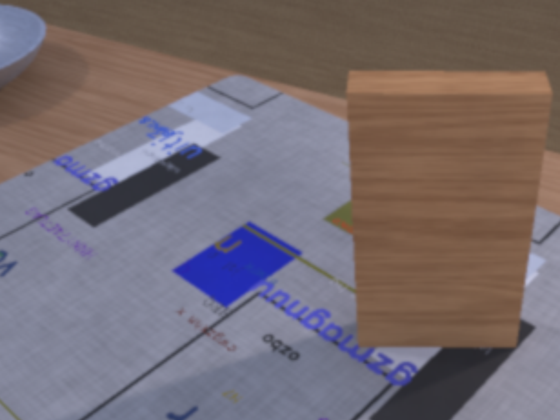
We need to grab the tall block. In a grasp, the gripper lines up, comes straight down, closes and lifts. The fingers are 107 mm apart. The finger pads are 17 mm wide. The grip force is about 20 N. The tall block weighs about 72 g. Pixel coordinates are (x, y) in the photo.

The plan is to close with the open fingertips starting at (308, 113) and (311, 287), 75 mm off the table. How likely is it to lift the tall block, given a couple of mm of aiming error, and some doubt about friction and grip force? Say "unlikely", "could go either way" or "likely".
unlikely
